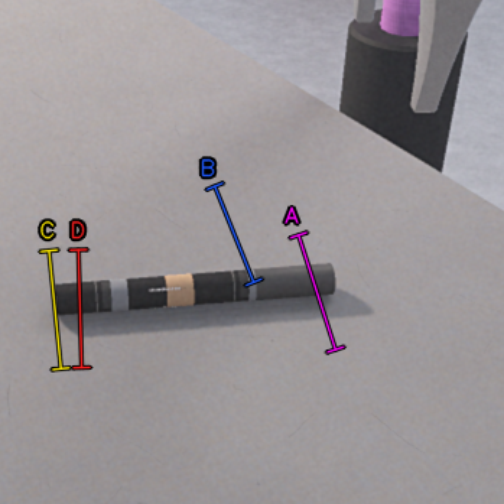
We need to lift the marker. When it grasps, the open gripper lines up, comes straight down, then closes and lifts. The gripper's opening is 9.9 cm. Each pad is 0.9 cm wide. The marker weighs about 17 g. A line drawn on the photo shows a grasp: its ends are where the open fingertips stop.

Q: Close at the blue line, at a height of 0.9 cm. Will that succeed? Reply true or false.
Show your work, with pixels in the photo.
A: Open fingertips: [214, 186] and [253, 282]
Way in: a finger hits the marker at [254, 272].
Answer: false
